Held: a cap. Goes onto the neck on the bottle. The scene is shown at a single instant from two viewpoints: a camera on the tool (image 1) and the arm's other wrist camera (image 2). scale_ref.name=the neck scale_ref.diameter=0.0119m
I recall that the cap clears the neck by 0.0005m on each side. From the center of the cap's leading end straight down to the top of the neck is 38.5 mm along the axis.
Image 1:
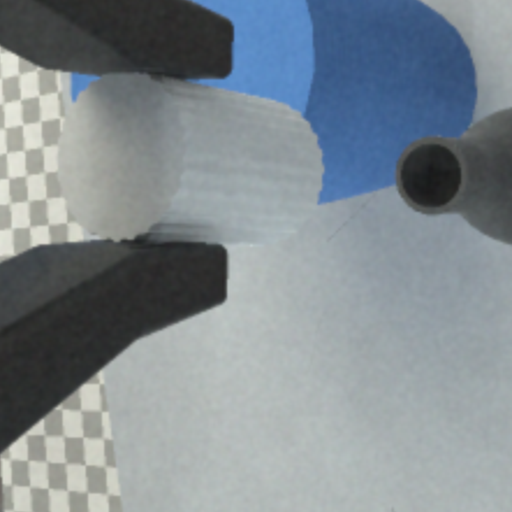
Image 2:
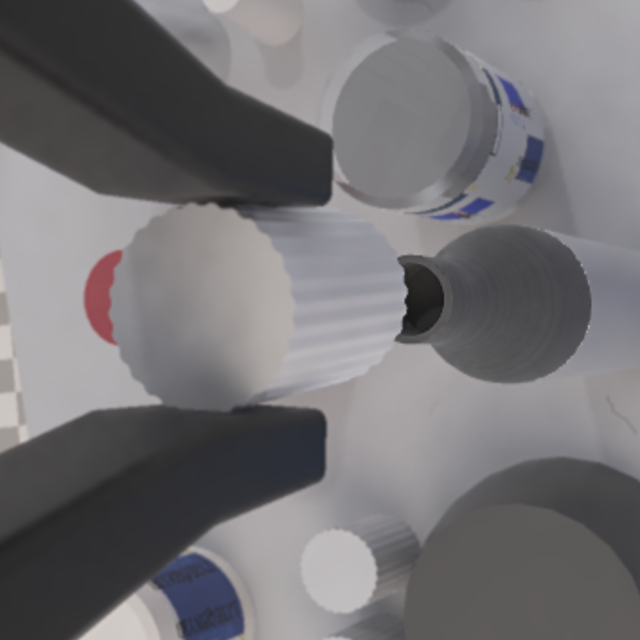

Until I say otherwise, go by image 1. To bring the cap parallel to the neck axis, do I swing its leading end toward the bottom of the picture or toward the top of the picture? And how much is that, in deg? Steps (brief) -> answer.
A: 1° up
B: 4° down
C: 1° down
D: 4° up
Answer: Leading end at (260, 172)
20 mm back along its center line: (159, 160)
If it were straight, that would be at (162, 171)
The difference has a component of 11.7 px toward the top of the picture
At about 9.02 px/mm, that's 11.7 / 9.02 = 1.3 mm
Its rear end leans asin(1.3 / 20) = 4° that way, so its leading end points toward the bottom of the picture
Final answer: D
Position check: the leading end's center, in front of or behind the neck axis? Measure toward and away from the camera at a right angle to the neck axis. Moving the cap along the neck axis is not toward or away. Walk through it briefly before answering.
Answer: Image 1: leading end at (260, 172), neck at (430, 175)
Image 2: leading end at (324, 295), neck at (409, 299)
Let g be the gap along the axis, d the offset away from image 1's camera, and s the offset downward in image 1
s ≈ -0.2 mm
In image 1 it looks 20.8 mm out along the axis: 0.41 g + 0.91 d = 20.8
In image 2 it looks 8.8 mm out along the axis: 0.36 g - 0.93 d + 0.04 s = 8.8
Solving: g = 38.6 mm, d = 5.5 mm
Final answer: Behind
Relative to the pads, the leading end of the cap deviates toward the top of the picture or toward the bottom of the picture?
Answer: Down
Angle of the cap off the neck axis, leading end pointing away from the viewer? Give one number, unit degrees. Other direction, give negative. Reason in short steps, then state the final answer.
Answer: If it were straight, the cap would be seen about 33° from end-on
It's seen about 34° from end-on
Its rear end leans 34 - 33 = 1° away from the viewer, so its leading end points toward the viewer
Final answer: -1
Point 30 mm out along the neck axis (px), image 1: (332, 175)
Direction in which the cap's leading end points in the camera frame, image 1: [0.63, 0.08, 0.77]
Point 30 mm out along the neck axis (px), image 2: (311, 294)
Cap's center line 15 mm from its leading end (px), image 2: (260, 302)
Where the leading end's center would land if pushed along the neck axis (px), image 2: (449, 301)
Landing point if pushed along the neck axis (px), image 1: (396, 173)
